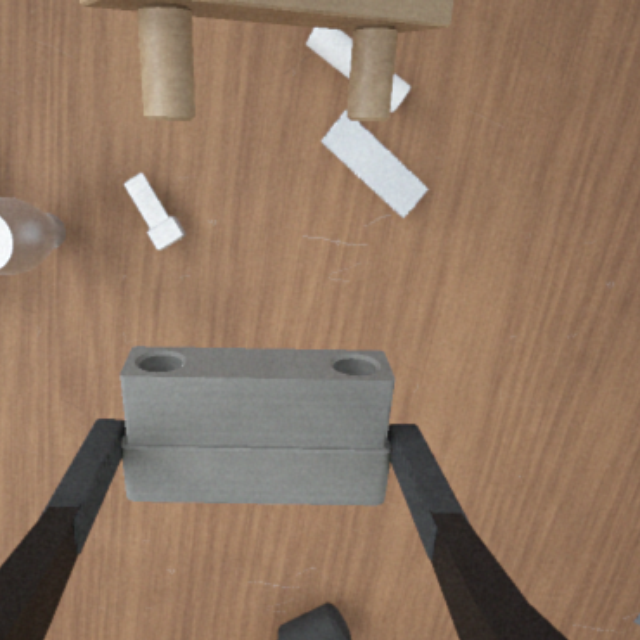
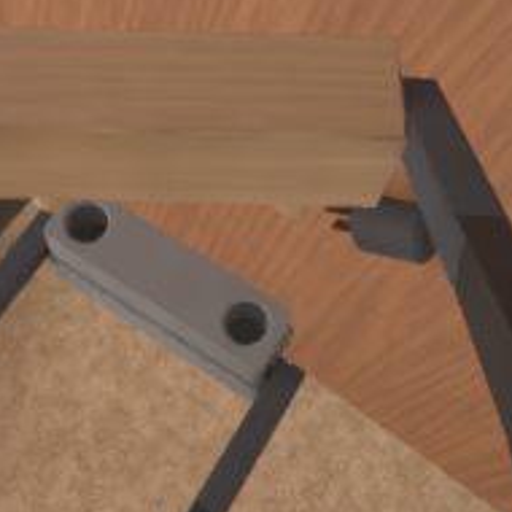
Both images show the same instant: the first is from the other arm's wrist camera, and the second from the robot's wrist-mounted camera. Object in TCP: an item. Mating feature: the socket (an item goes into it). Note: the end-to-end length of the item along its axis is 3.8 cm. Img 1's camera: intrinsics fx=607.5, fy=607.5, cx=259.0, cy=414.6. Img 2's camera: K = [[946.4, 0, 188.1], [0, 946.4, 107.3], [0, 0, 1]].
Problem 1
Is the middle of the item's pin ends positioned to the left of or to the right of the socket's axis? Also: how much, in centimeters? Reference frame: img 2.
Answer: Right, 0.34 cm

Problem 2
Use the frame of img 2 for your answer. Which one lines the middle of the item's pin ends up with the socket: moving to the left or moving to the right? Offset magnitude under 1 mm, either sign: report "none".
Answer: Left

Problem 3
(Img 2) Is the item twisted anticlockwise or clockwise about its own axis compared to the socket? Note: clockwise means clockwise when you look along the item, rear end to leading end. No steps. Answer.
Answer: Anticlockwise

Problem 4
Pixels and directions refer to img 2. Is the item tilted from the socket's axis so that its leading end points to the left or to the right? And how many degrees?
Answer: Left, 2°

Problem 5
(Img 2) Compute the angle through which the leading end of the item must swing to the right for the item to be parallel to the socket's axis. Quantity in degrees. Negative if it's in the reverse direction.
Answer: 2

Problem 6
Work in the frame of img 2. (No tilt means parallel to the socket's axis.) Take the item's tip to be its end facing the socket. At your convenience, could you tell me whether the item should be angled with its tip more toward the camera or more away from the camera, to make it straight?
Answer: Away

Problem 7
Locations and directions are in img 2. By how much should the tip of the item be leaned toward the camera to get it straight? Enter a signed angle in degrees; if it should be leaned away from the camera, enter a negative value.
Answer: -3°
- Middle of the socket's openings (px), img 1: [258, 362]
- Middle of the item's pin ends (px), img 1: [277, 120]
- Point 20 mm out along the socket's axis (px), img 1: [259, 267]
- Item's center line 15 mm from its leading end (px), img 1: [280, 17]
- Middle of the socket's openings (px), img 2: [165, 270]
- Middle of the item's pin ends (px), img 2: [175, 194]
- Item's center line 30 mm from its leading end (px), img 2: [176, 107]
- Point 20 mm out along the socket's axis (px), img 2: [161, 241]
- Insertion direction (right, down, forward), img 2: [0.01, 0.44, 0.90]
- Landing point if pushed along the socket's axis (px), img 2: [181, 269]
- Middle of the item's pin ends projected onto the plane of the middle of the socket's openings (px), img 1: [271, 358]

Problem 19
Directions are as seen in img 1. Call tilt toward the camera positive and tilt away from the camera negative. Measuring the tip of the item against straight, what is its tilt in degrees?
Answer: +4°

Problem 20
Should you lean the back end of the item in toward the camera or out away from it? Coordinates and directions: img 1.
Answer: toward
